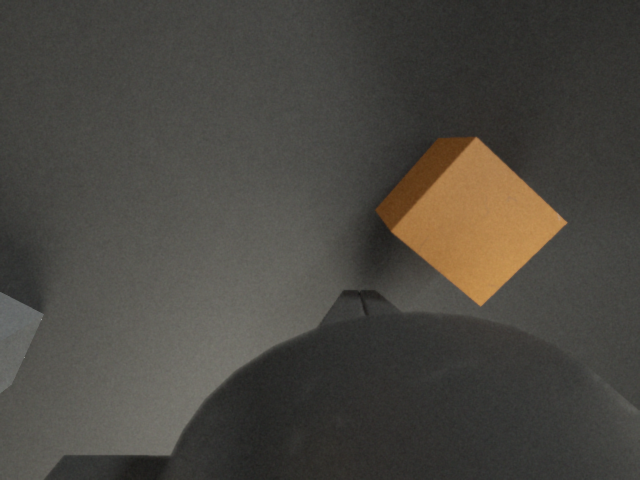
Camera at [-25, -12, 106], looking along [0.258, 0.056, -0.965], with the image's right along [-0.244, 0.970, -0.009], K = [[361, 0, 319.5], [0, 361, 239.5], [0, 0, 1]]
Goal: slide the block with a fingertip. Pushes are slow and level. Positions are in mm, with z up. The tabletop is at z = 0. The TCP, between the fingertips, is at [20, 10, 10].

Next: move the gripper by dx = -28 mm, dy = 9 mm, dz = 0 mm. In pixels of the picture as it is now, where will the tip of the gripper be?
[418, 231]

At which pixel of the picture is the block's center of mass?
[457, 215]

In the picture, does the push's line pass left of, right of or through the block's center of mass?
Left of it

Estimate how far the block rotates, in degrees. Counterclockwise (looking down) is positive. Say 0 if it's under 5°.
-13
